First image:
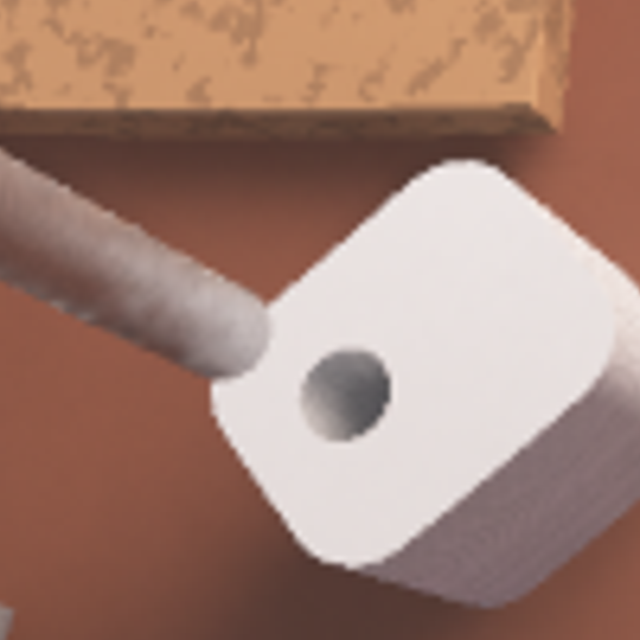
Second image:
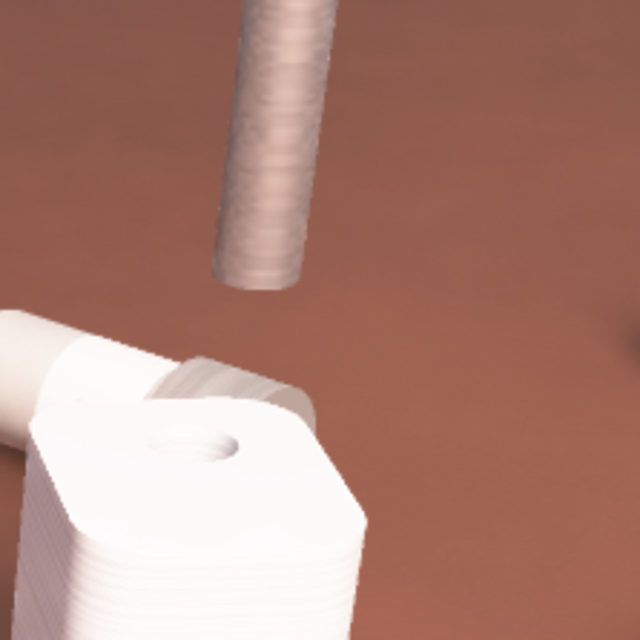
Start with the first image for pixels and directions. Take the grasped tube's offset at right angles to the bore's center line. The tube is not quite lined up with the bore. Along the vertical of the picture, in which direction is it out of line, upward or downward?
Upward
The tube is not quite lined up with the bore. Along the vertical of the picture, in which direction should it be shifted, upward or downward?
Downward
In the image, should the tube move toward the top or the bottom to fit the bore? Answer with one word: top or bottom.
bottom
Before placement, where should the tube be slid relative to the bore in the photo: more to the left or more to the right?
It should be slid more to the right.
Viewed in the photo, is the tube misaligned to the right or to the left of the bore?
Left
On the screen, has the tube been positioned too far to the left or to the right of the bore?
It has been positioned too far to the left.
